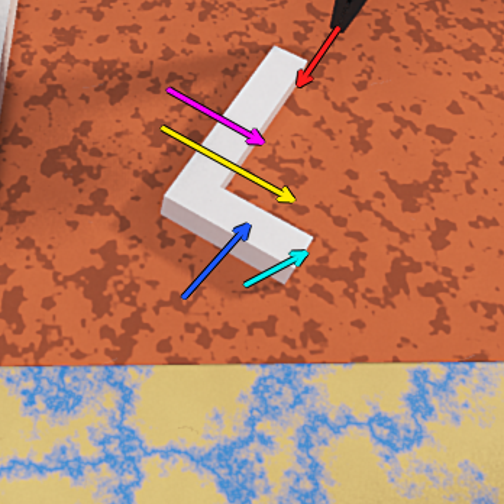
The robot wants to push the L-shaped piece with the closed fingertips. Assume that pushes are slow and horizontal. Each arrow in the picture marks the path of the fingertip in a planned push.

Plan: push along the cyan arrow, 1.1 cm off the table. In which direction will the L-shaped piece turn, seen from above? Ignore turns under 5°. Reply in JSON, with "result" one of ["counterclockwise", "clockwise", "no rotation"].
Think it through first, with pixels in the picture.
The push goes from (246, 284) to (304, 253).
In the picture, it goes mostly right.
The center of mass is at (240, 162).
The push's line passes below the center of mass.
Pushing right, below the center of mass, turns it counterclockwise.
Answer: {"result": "counterclockwise"}
